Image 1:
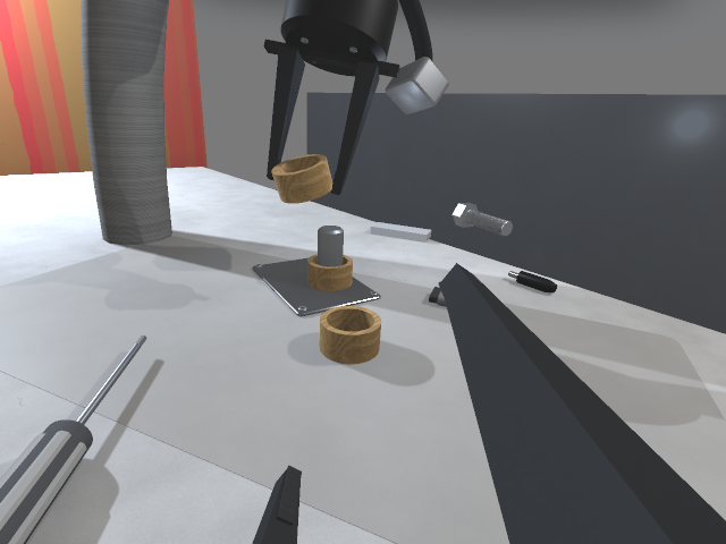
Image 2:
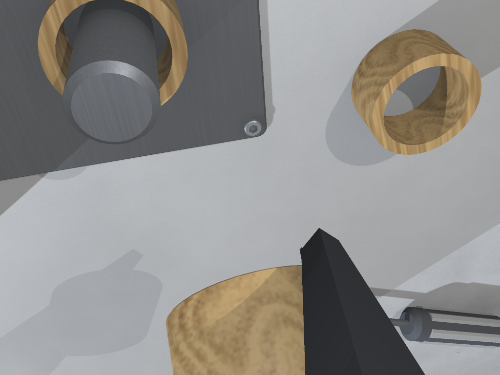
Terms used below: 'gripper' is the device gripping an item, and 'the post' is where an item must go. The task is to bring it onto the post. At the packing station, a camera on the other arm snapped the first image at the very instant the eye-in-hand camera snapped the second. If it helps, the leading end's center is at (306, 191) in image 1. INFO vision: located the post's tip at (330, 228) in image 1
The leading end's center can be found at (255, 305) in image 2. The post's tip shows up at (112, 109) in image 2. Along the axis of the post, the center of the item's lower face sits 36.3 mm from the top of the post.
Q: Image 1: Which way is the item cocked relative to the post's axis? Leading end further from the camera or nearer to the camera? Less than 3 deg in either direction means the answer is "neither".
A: Further

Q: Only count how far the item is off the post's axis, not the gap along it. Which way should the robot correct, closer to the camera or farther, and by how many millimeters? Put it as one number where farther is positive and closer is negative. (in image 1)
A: +36 mm

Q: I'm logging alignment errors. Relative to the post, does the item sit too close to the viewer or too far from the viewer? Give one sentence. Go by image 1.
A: It sits too close to the viewer.

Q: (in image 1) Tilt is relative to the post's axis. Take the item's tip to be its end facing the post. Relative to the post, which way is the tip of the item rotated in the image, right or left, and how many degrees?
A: Right, 15.2 degrees

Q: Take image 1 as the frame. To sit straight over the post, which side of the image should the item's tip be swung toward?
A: Left
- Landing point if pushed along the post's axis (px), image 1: (306, 240)
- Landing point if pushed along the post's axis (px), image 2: (229, 198)
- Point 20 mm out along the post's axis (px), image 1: (331, 204)
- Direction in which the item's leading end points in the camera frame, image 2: [-0.23, -0.82, 0.52]
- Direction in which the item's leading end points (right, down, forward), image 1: [0.20, 0.82, 0.53]
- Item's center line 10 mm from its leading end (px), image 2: (267, 350)

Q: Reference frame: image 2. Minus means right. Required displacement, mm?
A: 26 mm

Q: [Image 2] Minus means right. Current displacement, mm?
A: -26 mm

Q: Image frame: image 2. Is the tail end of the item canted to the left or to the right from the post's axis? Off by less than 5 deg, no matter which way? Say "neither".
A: neither

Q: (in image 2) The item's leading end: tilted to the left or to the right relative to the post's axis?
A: Left

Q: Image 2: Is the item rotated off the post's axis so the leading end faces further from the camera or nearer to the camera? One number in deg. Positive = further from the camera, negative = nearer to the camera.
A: -17.9

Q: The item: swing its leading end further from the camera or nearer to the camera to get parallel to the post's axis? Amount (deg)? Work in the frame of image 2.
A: Further, 17.9 deg
